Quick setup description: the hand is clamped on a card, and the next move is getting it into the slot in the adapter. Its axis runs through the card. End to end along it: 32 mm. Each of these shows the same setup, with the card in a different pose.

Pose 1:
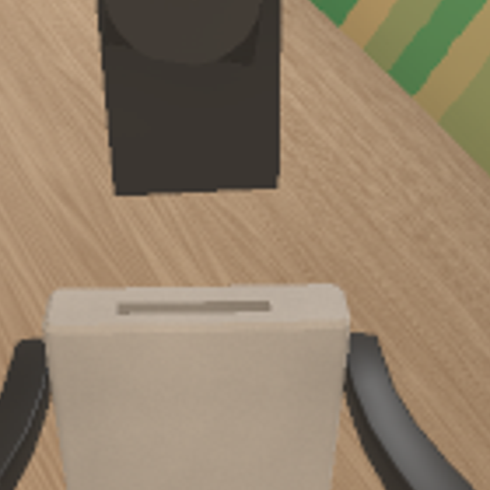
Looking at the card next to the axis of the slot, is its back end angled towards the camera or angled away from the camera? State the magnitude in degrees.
Towards, 3°
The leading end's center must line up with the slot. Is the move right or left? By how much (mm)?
Left, 0.7 mm
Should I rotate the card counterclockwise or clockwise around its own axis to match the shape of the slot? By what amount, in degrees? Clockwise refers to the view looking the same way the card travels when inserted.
Clockwise, 2°

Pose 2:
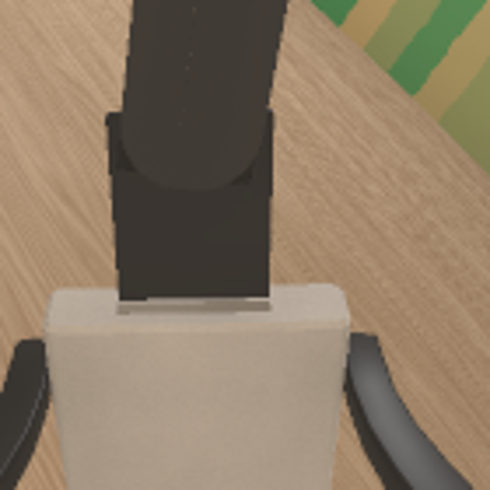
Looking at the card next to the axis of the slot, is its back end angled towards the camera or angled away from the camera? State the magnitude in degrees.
0°
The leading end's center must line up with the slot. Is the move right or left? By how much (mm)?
0.0 mm
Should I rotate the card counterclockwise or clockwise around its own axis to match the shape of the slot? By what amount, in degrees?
0°
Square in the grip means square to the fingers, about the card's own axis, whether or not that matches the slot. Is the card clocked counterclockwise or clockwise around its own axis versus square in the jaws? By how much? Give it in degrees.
0°

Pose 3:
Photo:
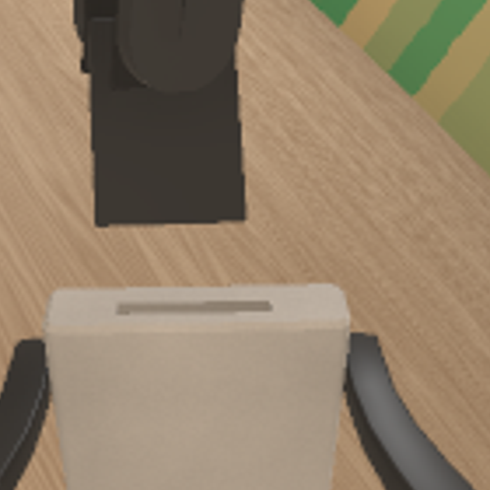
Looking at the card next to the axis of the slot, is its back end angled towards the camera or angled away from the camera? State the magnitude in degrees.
Away, 34°
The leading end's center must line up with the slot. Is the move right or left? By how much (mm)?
Right, 2.9 mm
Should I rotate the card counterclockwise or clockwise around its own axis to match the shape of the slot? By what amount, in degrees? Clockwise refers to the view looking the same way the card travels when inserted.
Clockwise, 22°
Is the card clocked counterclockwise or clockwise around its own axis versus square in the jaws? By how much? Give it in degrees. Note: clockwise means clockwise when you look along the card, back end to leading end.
Clockwise, 17°

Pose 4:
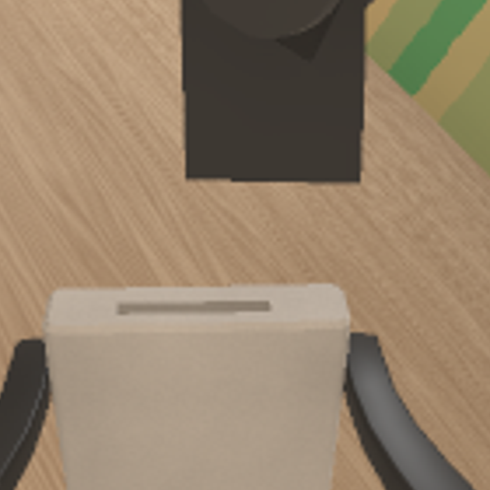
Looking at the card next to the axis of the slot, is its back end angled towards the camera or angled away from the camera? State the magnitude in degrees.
Away, 7°
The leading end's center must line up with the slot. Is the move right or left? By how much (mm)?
Left, 11.7 mm
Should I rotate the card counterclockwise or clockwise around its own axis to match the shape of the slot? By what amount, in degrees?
Counterclockwise, 7°
